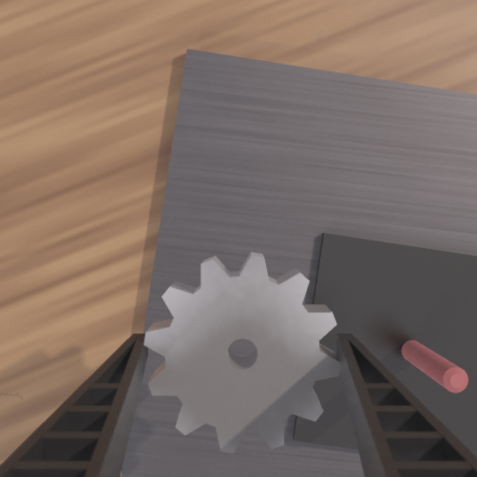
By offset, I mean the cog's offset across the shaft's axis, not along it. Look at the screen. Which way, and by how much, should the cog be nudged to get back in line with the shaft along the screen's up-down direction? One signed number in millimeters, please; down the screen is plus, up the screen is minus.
+10.8 mm
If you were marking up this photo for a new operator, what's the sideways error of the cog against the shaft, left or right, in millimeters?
Left, 52.7 mm
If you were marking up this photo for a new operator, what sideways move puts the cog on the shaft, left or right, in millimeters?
Right, 52.7 mm
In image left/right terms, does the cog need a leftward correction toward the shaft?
No
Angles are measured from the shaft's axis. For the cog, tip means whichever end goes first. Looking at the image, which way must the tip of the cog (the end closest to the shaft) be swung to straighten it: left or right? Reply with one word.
left
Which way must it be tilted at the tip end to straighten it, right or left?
left
